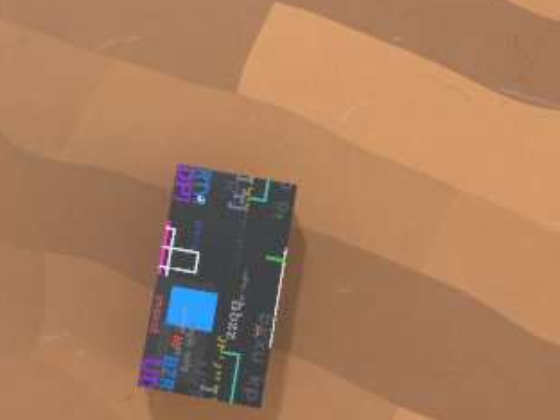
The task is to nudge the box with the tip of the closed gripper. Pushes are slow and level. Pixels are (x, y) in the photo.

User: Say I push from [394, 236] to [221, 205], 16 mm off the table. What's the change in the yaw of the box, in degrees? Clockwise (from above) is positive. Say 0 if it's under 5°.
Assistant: -43
